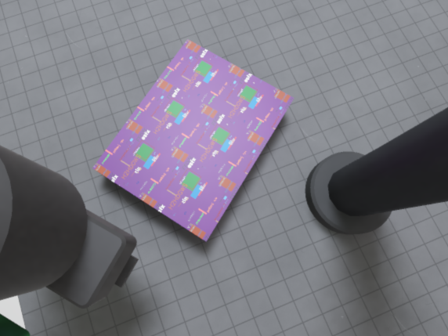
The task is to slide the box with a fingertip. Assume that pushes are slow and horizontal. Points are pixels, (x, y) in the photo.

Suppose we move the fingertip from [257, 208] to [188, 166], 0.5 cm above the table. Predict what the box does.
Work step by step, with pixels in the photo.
In the photo, it goes mostly left.
The center of mass is at [196, 138].
The push's line passes below the center of mass.
Pushing left, below the center of mass, turns it clockwise.
Answer: It slides, and turns clockwise by about 20° (seen from above).
